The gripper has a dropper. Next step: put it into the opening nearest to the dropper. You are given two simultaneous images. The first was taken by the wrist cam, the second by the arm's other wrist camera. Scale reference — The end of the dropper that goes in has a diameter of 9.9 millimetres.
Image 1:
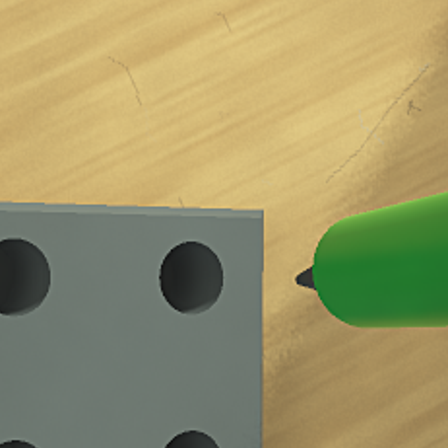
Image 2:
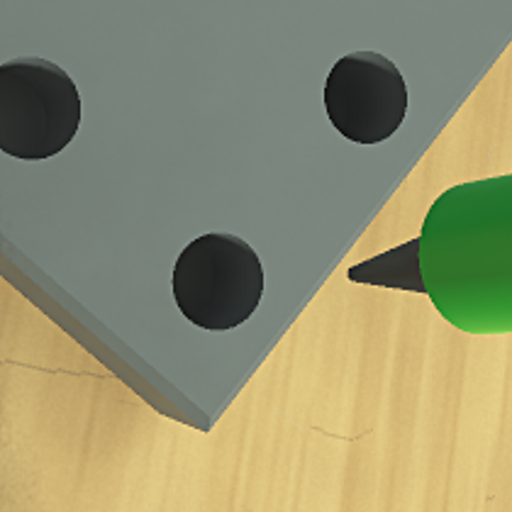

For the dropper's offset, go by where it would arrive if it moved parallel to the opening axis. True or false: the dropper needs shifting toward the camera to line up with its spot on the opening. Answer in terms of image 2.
True
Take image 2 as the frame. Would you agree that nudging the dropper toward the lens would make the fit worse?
No
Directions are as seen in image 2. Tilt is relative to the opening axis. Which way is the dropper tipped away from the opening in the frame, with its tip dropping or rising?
dropping
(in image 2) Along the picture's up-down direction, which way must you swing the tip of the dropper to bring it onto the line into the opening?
Upward
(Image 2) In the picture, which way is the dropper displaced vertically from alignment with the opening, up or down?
Up
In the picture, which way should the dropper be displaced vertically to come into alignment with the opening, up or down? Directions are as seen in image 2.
Down
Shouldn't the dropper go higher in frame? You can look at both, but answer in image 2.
No
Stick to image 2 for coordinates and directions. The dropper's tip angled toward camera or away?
toward
